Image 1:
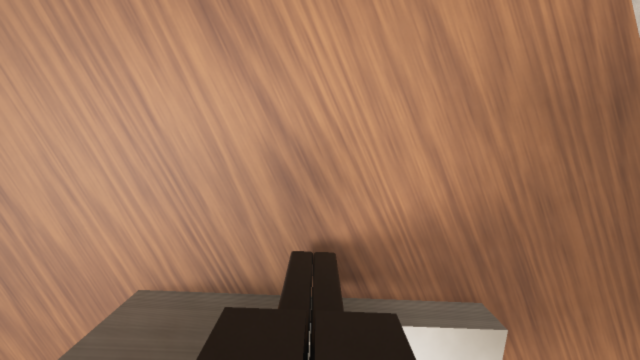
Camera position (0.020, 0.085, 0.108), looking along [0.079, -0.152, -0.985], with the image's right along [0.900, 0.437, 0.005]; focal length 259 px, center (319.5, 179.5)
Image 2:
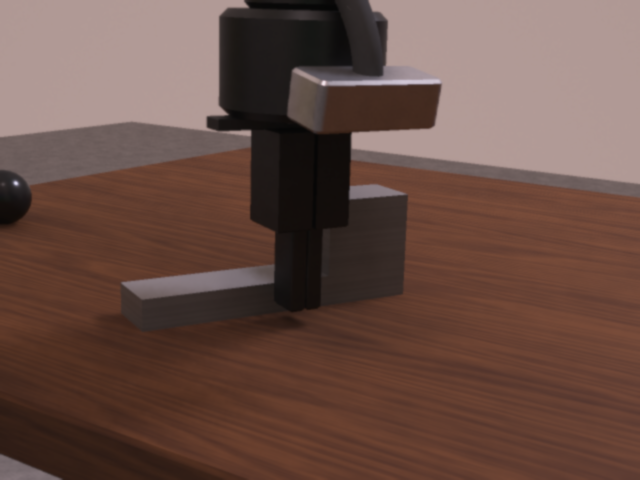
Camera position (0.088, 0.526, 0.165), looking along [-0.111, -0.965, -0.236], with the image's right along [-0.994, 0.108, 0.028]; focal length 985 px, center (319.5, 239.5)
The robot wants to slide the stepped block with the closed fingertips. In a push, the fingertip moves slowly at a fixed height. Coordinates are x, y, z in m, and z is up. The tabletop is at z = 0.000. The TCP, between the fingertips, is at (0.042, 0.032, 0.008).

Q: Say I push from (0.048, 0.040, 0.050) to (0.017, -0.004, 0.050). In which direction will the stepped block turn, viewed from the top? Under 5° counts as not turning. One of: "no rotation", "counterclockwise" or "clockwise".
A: counterclockwise
